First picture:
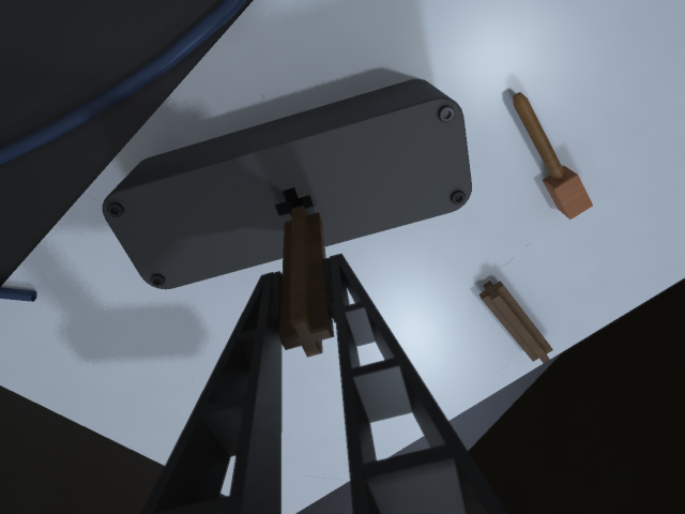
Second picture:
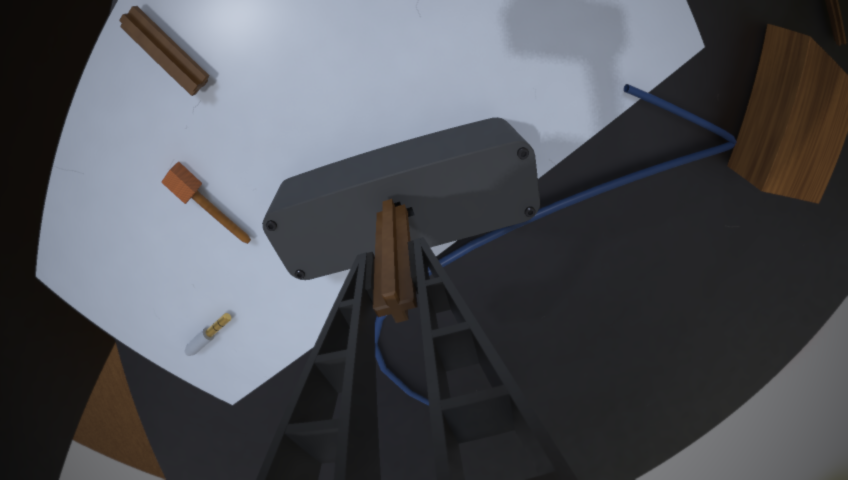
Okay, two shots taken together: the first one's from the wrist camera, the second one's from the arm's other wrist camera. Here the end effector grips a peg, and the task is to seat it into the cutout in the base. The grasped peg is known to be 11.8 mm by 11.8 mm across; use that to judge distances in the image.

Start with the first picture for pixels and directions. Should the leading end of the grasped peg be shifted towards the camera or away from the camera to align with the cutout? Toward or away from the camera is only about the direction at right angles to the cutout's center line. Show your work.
The first picture: tip at (303, 221), cutout at (294, 205)
The second picture: tip at (392, 211), cutout at (399, 214)
Let g be the gap along the axis, d the offset away from the first picture's camera, and s the offset to the right in the first picture
s ≈ 3.1 mm
In the first picture it looks 5.0 mm out along the axis: 0.41 g + 0.91 d - 0.02 s = 5.0
In the second picture it looks -1.5 mm out along the axis: 0.52 g - 0.85 d - 0.09 s = -1.5
Solving: g = 3.9 mm, d = 3.8 mm
Answer: Towards

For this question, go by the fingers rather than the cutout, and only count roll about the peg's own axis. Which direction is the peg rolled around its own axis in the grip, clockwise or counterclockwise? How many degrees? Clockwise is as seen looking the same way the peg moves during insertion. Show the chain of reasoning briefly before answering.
Across its tip, its midline runs from (288, 225) to (318, 216)
Square in the fingers, that would run from (288, 225) to (318, 217)
So it's rolled about 1° counterclockwise
Answer: Counterclockwise, 1 degree

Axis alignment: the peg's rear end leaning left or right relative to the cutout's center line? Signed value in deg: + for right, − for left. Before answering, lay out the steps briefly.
Tip at (303, 221)
50 mm back along its center line: (306, 322)
If it were straight, that would be at (303, 315)
The difference has a component of 3.1 px right
At about 4.26 px/mm, that's 3.1 / 4.26 = 0.7 mm
Its rear end leans asin(0.7 / 50) = 1° that way, so its tip points left
Answer: 1

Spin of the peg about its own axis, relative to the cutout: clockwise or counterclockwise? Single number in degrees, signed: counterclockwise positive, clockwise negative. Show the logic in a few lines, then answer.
Across its tip, its midline runs from (288, 225) to (318, 216)
Matched to the cutout, that would run from (288, 225) to (318, 217)
So it's rolled about 1° counterclockwise
Answer: 1

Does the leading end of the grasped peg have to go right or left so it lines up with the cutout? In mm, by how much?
Left, 3.1 mm

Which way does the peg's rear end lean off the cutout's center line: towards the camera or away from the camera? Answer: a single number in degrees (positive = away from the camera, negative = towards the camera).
2

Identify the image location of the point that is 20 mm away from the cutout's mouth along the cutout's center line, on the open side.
(293, 233)

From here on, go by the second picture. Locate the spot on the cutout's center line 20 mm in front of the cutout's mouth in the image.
(401, 243)

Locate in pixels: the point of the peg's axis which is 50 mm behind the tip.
(395, 295)

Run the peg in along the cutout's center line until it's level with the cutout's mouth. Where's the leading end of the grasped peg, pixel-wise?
(391, 206)

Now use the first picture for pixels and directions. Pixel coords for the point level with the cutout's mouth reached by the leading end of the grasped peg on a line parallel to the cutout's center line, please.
(303, 216)

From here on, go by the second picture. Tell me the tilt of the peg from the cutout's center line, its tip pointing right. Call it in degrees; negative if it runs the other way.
1

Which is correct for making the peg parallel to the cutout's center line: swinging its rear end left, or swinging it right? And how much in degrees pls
Right, 1 degree
